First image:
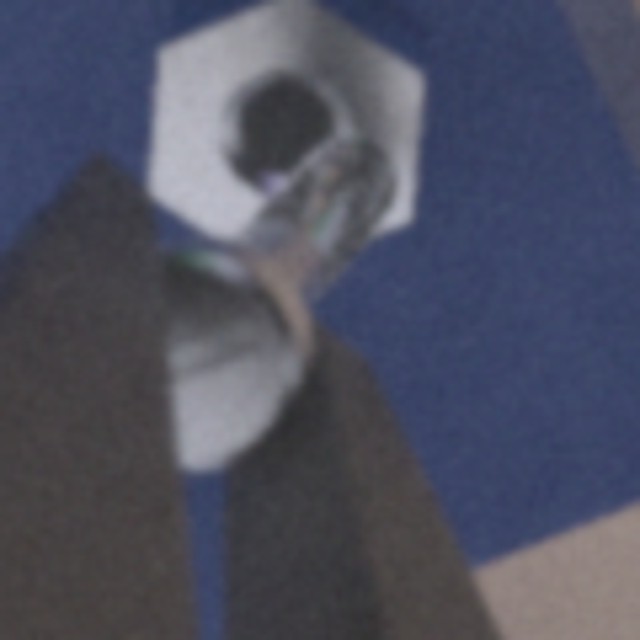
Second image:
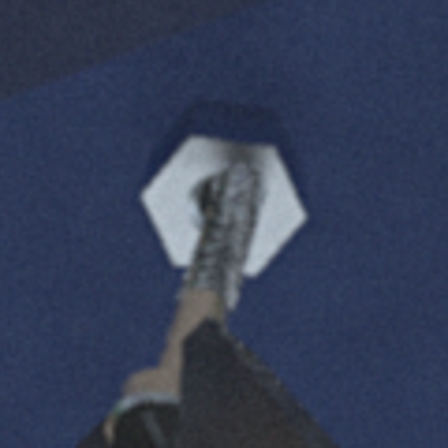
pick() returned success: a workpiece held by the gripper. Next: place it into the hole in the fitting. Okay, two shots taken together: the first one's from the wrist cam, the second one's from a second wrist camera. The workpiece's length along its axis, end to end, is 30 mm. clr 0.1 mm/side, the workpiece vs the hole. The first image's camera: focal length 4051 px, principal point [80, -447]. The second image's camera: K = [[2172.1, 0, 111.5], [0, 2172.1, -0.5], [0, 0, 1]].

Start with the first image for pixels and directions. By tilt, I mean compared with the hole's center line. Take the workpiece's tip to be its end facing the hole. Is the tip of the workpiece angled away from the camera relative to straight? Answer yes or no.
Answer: yes

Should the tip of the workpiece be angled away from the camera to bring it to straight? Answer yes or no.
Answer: no

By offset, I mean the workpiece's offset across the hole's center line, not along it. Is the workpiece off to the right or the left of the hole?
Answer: It's off to the right.

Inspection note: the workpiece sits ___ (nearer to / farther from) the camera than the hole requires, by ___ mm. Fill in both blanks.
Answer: Farther from, 1 mm

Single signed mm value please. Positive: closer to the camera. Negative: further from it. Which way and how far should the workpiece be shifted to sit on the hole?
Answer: 1

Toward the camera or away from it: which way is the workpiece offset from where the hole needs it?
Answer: Away

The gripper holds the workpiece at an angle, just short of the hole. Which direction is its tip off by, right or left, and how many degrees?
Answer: Right, 9.8 degrees
